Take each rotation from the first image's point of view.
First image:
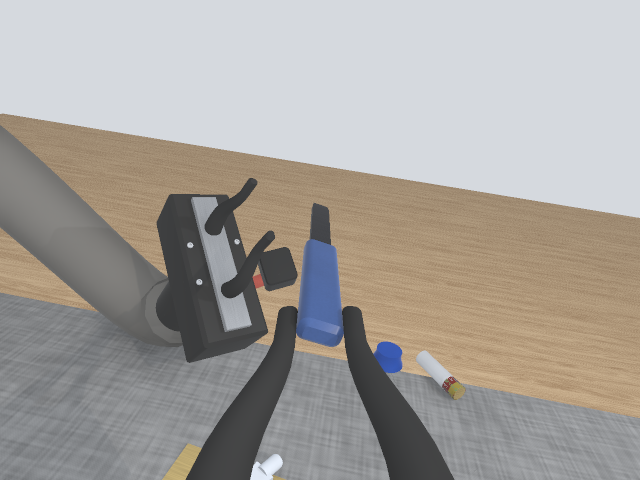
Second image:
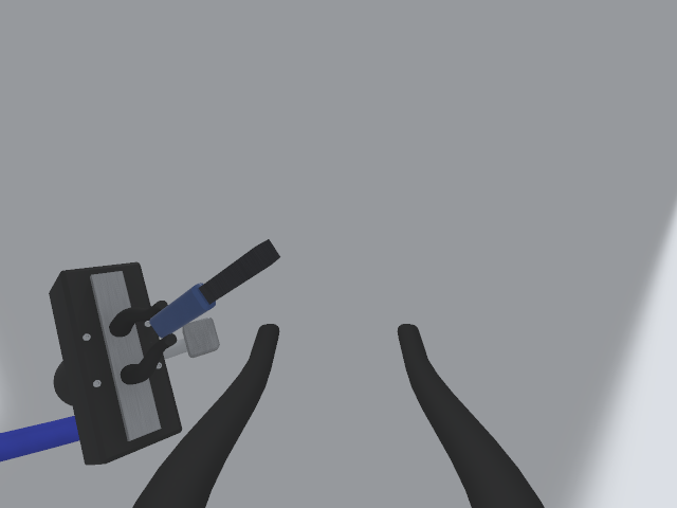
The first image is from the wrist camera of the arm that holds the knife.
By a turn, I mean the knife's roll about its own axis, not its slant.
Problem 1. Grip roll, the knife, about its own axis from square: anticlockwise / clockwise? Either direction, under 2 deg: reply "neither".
Clockwise
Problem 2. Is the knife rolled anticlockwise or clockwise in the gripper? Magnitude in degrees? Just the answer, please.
Clockwise, 19.7 deg
